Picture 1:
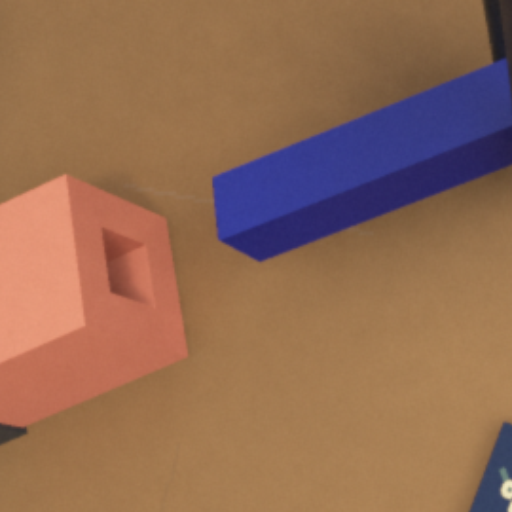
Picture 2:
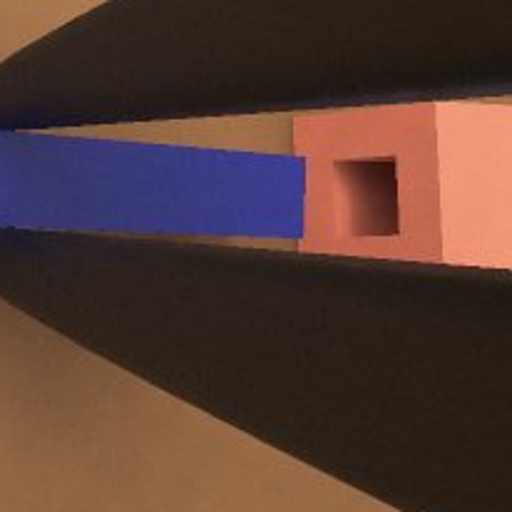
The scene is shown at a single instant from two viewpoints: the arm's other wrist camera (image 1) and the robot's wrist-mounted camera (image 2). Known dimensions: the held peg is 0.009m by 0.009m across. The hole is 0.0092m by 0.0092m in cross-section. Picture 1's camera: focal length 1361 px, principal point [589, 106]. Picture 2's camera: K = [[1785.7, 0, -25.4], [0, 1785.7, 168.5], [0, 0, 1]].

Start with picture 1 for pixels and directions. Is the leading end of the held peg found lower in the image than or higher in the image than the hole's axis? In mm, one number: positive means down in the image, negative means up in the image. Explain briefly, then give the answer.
Tip at [233, 221], hole at [128, 267]
Gap along the axis ≈ 16.1 mm
Pushed straight in, it lands at [128, 267]
Its miss has a component of 0.2 px down in the image
Scale that way ≈ 7.69 px/mm
Offset = 0.2 / 7.69 = 0.0 mm
Final answer: 0.0

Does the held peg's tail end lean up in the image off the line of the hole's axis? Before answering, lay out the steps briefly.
Tip at [233, 221]
30 mm back along its center line: [441, 138]
If it were straight, that would be at [439, 129]
The difference has a component of 9.6 px down in the image
At about 8.11 px/mm, that's 9.6 / 8.11 = 1.2 mm
Its tail end leans asin(1.2 / 30) = 2° that way, so its tip points up in the image
Final answer: no
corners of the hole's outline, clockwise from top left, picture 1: [101, 226], [145, 244], [155, 307], [110, 292]
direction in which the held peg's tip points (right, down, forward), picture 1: [-0.91, 0.36, 0.21]
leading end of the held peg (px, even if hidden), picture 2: [275, 197]
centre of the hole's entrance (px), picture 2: [365, 197]
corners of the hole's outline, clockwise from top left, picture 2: [332, 160], [395, 155], [399, 235], [335, 237]
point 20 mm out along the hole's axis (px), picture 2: [252, 197]
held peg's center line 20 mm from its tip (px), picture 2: [150, 189]
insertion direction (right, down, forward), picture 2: [0.76, 0.01, 0.65]
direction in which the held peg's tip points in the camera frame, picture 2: [0.76, 0.05, 0.64]
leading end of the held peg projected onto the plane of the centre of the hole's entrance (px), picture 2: [365, 197]
